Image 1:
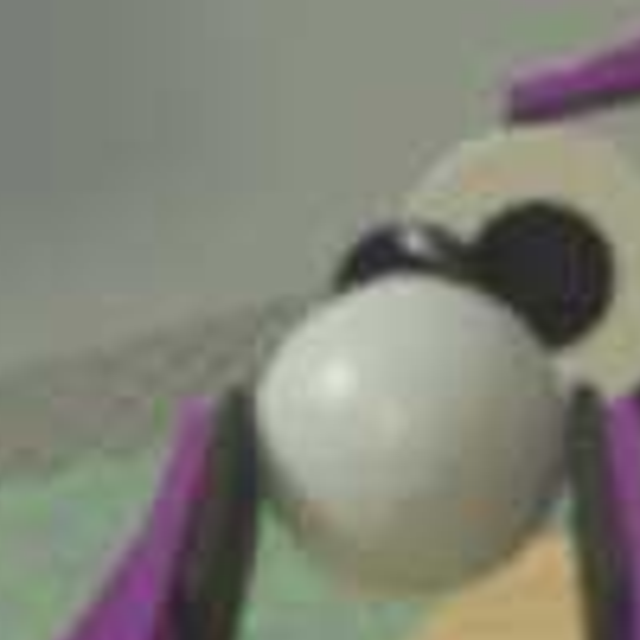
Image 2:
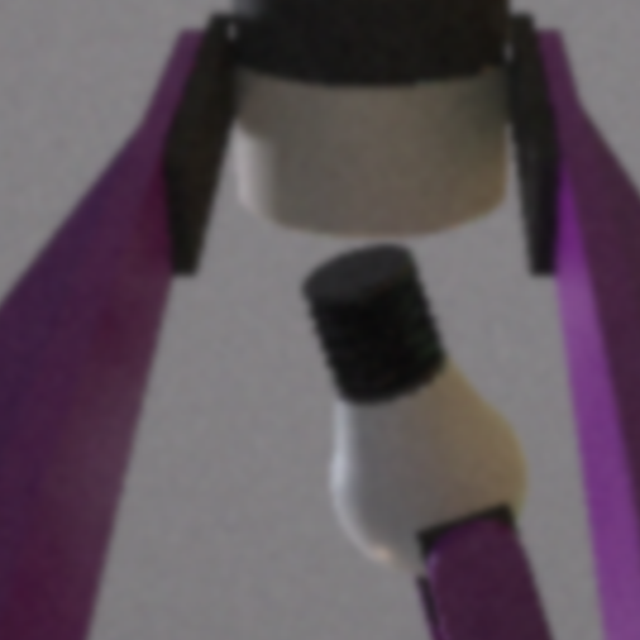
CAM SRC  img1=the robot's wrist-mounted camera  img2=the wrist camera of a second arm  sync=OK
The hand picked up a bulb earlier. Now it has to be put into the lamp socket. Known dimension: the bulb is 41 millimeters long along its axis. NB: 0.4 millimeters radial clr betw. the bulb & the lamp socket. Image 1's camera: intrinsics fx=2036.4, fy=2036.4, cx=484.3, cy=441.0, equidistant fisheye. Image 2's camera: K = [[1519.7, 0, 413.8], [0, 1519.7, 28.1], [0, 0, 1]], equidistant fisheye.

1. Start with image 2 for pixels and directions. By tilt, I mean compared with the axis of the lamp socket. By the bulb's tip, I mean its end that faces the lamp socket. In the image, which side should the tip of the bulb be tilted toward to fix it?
Right
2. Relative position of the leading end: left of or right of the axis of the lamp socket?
Left
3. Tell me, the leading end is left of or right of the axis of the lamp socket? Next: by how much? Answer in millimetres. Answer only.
Left, 1.9 mm
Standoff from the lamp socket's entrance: 13.4 mm
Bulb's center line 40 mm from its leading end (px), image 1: (414, 509)
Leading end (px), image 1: (409, 291)
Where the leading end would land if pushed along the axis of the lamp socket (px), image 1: (416, 277)
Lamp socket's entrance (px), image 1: (539, 277)
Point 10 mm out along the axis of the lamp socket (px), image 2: (373, 280)
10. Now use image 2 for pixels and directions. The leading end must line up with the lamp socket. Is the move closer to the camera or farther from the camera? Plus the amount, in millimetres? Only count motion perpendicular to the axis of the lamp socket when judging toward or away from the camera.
Closer, 11.3 mm
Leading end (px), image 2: (355, 269)
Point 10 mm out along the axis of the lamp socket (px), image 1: (541, 287)
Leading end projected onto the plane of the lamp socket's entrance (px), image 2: (354, 157)
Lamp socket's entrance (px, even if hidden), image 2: (372, 191)
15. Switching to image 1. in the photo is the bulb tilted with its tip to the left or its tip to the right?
left
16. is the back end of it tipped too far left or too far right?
right
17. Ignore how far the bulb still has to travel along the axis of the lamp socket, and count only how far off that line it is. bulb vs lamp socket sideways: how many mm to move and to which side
11.5 mm, right
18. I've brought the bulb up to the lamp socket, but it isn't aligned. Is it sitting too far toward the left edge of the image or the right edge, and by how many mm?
The left edge, 11.5 mm
